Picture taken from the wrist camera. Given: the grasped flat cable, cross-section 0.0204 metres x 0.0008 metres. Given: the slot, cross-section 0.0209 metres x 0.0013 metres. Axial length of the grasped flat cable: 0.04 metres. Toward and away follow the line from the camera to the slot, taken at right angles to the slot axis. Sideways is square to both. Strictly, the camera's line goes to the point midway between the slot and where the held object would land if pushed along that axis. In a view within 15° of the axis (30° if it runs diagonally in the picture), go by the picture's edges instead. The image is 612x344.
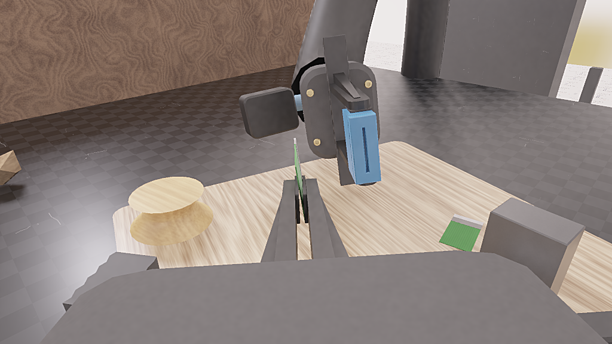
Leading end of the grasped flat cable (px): [298, 160]
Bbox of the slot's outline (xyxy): [362, 127, 369, 172]
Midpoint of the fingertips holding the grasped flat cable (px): [300, 188]
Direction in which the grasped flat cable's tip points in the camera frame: [-0.04, -0.33, 0.94]
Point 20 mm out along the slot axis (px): [375, 164]
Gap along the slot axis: 3.0 mm
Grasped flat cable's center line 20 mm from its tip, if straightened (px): [299, 175]
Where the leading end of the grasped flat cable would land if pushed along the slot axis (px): [298, 158]

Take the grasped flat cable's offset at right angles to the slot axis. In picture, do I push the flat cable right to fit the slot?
Yes

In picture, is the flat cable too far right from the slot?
No

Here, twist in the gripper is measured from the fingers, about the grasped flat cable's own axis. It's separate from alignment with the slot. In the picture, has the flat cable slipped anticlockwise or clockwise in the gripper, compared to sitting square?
anticlockwise

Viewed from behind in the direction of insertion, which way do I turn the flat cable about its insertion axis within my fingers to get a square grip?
Clockwise

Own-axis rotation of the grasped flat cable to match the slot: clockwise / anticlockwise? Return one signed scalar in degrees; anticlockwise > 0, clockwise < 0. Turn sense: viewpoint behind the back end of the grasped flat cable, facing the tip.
-1
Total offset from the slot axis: 30.1 mm
